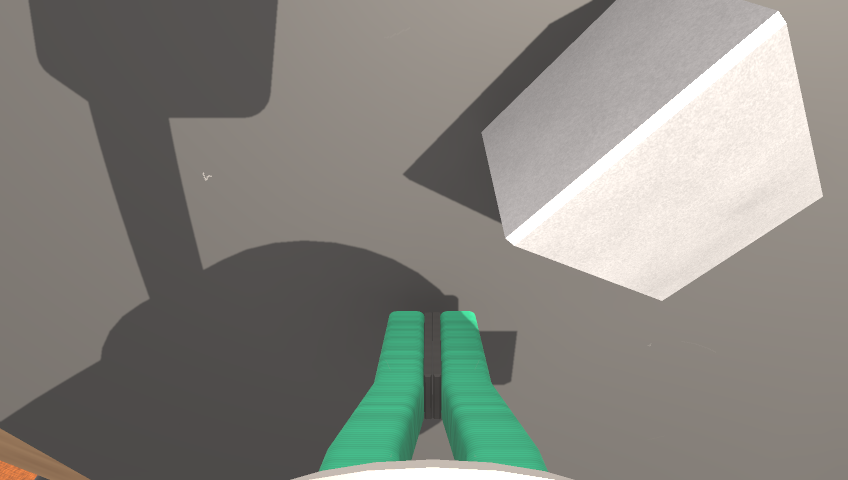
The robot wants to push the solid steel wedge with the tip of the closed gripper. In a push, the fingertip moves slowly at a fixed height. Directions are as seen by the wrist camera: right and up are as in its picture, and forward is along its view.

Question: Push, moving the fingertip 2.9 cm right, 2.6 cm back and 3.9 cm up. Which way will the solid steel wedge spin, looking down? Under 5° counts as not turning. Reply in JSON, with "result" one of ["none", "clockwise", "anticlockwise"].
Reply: {"result": "clockwise"}

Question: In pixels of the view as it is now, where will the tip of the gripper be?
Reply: [569, 172]

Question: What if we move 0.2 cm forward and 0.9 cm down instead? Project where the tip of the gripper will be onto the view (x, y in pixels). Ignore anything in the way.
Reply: [432, 365]

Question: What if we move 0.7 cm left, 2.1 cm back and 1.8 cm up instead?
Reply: [400, 271]

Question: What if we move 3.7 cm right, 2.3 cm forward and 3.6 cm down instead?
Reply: [549, 437]

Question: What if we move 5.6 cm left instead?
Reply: [219, 333]
